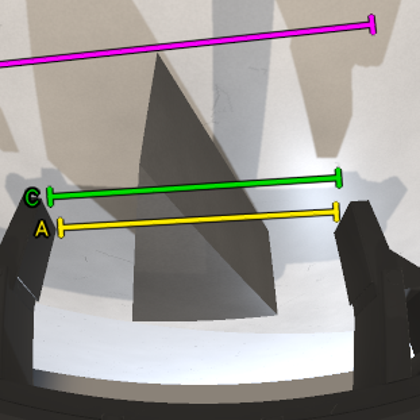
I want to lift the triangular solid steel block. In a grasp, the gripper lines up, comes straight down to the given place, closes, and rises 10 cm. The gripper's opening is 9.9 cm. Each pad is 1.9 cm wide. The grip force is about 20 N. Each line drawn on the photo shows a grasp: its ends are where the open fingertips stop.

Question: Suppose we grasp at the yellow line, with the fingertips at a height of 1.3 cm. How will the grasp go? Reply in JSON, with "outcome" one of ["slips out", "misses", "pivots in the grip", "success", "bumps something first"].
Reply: {"outcome": "success"}
